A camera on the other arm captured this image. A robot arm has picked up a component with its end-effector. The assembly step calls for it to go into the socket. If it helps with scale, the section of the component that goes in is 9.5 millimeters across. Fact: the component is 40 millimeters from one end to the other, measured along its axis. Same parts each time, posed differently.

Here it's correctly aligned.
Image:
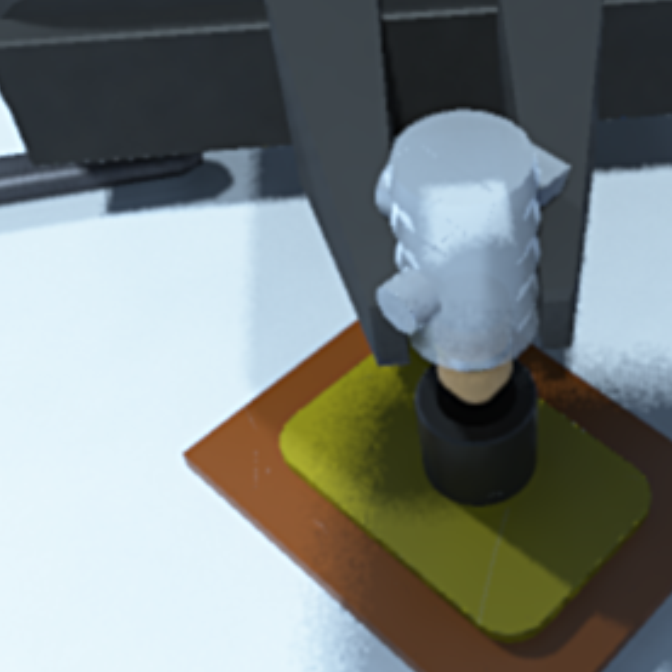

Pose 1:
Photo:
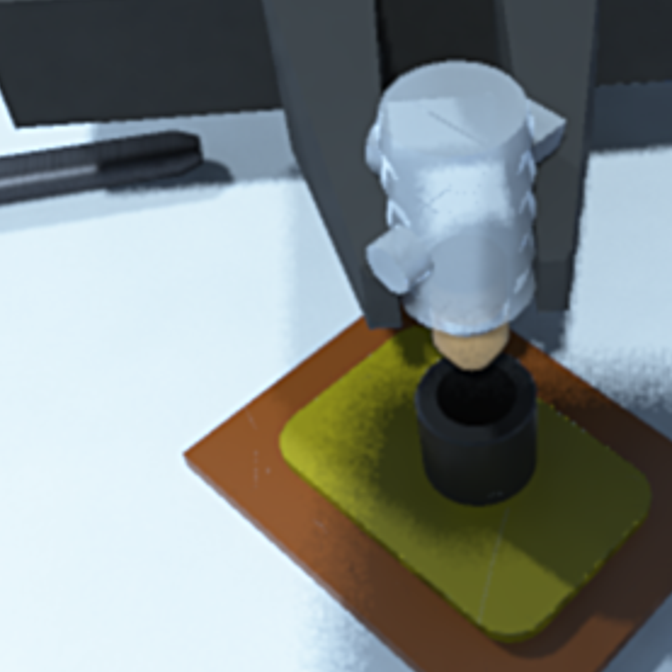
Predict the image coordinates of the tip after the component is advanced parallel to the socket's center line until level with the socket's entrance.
[474, 391]
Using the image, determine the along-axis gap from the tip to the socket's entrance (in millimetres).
8
